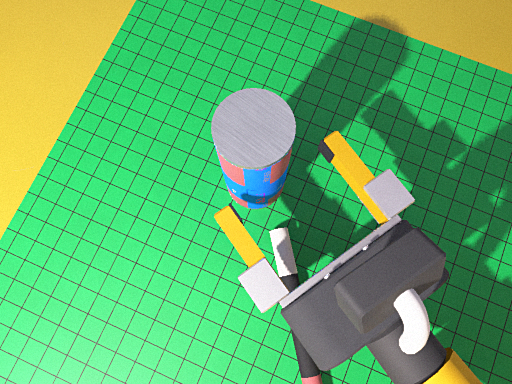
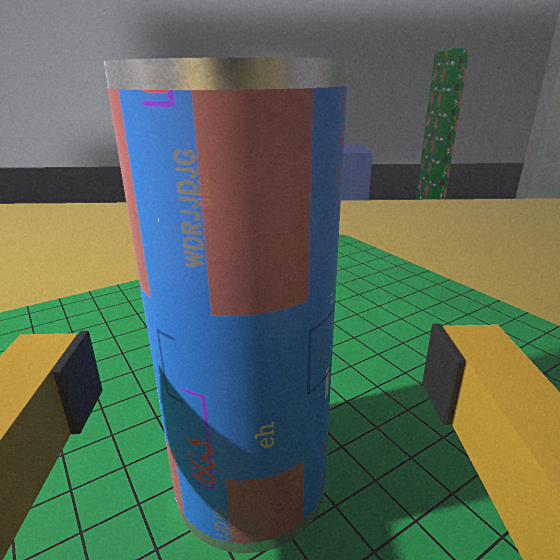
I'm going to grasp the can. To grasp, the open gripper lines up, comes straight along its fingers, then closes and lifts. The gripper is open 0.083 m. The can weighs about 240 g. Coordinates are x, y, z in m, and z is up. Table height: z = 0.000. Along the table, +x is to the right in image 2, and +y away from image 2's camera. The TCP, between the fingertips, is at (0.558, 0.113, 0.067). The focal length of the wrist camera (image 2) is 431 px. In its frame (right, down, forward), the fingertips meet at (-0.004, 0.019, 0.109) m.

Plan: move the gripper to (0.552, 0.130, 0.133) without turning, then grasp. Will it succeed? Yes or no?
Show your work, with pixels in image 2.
Open fingertips: (39, 67) and (416, 64)
Their height above the table: 0.133 m
Way in: clear.
The fingers overlap it by 0.024 m from their tips.
Width at the pads: 0.052 m
Once gripped, the pads press on it about 5° from head-on.
Weight: about 240 g
Center of mass: (242, 318)
The pads can hold that.
Answer: Yes
